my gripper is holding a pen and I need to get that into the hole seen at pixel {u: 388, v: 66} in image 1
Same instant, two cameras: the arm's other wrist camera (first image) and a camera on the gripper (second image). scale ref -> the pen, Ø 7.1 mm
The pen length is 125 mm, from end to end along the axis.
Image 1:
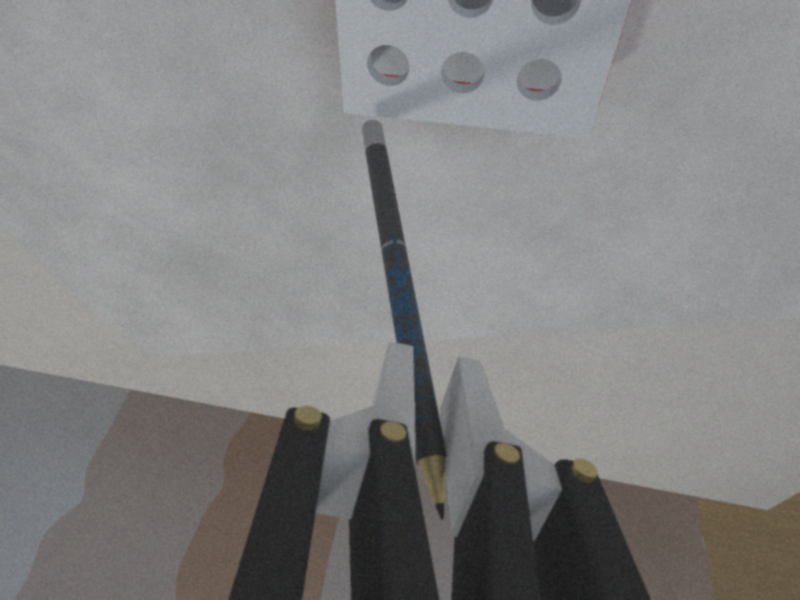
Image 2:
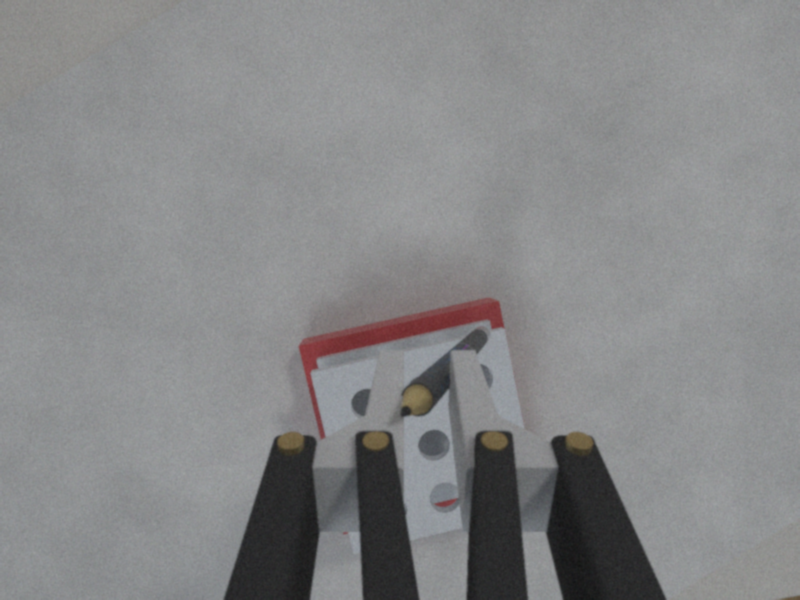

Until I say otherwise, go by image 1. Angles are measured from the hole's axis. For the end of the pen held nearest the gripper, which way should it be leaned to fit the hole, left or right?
left
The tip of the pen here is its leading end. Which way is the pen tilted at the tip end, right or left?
Left
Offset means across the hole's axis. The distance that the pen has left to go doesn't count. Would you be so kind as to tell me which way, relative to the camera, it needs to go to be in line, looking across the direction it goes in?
Toward the camera
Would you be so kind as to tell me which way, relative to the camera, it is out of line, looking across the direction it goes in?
Away from the camera
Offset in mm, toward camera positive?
-19 mm
